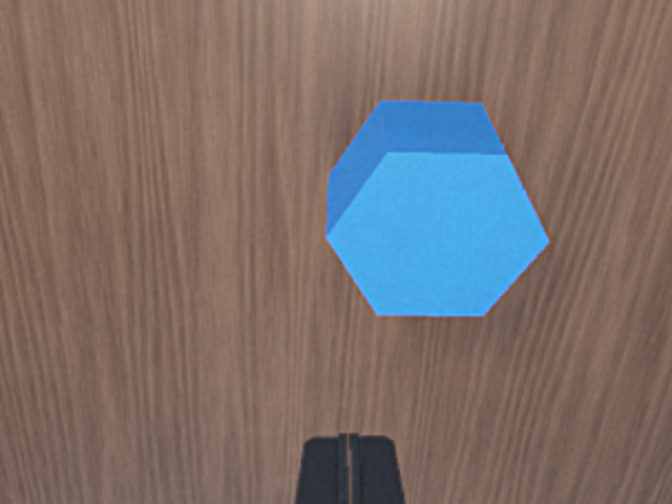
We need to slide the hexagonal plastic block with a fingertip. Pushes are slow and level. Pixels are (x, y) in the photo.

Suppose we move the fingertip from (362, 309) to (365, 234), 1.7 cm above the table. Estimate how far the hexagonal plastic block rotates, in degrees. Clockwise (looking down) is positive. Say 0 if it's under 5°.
16
